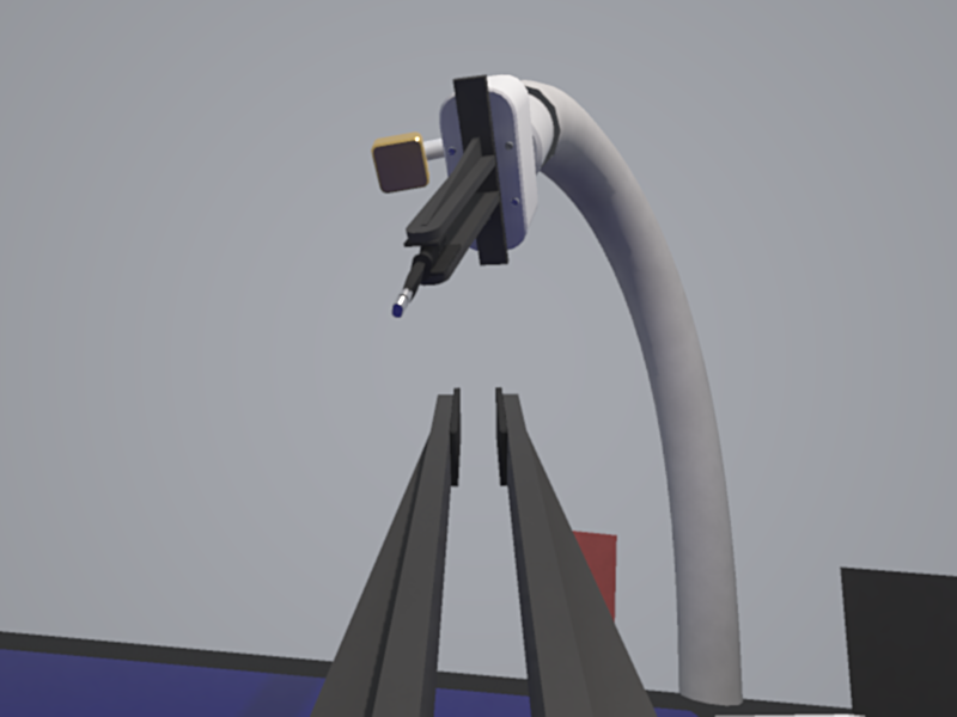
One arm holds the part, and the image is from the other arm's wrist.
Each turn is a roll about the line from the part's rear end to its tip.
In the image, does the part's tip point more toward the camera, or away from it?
Toward

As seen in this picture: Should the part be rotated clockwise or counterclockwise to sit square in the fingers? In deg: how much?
Counterclockwise, 23 degrees

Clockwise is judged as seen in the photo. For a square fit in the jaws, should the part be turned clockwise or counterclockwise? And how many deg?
Counterclockwise, 23 degrees

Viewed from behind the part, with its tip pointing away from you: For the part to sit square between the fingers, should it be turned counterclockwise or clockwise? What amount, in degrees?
Clockwise, 23 degrees

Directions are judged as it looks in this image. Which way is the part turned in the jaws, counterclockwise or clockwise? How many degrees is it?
Clockwise, 23 degrees
